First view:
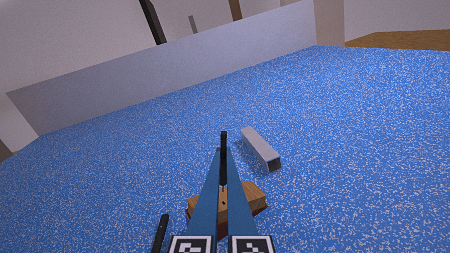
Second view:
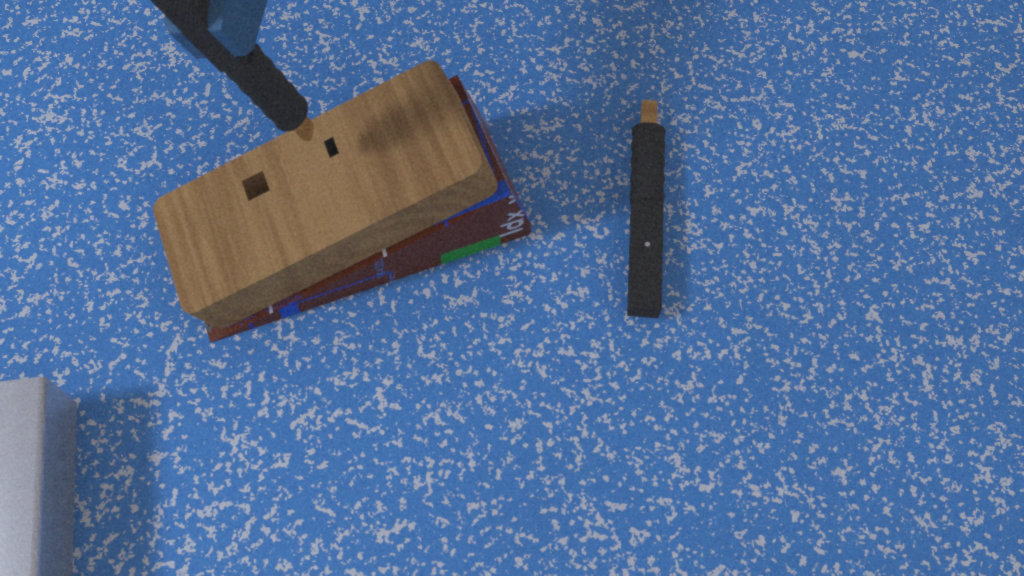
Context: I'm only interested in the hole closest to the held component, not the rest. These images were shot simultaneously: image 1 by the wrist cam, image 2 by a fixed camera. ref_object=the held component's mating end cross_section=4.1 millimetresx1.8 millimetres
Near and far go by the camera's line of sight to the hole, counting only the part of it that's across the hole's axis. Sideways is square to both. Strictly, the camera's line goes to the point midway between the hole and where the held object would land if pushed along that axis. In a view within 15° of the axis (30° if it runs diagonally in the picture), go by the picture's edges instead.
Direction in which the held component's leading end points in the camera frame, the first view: [-0.01, 0.94, 0.35]
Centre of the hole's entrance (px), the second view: (331, 147)
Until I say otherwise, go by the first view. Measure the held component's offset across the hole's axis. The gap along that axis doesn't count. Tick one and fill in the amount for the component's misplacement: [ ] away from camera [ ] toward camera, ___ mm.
Away from camera, 2 mm
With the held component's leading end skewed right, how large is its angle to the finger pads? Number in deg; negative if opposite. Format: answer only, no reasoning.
-1
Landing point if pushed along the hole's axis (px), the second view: (332, 156)
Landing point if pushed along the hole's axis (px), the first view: (223, 201)
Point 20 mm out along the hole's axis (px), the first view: (223, 185)
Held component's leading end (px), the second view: (309, 133)
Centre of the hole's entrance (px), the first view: (223, 203)
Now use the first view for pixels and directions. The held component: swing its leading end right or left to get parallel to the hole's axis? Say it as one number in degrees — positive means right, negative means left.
1
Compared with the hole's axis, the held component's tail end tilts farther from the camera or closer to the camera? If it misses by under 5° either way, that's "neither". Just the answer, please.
neither
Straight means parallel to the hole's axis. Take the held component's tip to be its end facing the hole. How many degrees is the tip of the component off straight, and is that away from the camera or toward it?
3°, away from the camera
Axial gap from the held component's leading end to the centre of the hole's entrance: 12 mm
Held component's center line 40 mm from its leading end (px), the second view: (213, 28)
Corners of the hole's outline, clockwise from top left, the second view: (324, 141), (332, 137), (338, 153), (330, 157)
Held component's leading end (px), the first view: (222, 190)
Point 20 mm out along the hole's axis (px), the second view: (292, 107)
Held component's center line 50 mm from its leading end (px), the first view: (223, 144)
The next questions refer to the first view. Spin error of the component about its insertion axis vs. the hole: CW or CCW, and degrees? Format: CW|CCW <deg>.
CW 27
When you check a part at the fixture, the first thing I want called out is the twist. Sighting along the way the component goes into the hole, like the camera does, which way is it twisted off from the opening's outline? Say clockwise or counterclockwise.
clockwise
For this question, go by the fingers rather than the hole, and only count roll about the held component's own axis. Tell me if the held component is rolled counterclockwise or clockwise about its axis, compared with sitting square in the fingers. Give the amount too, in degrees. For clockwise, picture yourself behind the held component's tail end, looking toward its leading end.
0°
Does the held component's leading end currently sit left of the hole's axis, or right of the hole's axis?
Left
